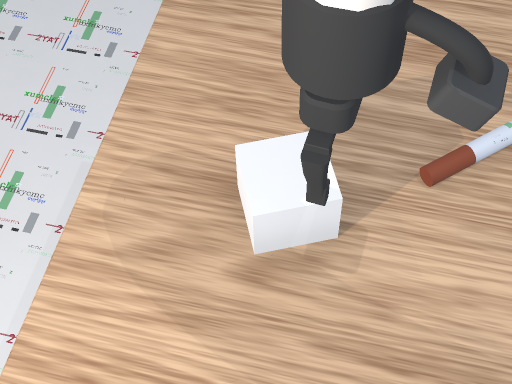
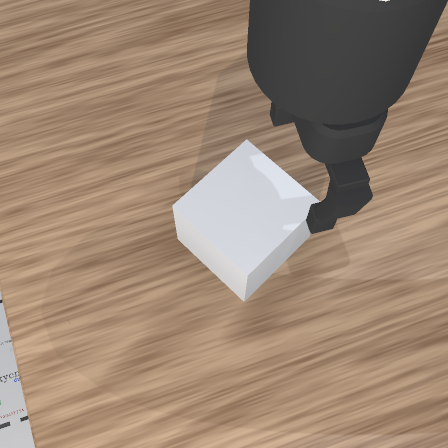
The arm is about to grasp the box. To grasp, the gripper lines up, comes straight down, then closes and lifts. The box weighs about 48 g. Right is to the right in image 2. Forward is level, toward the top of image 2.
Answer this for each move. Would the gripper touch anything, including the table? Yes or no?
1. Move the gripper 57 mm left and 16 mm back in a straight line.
No
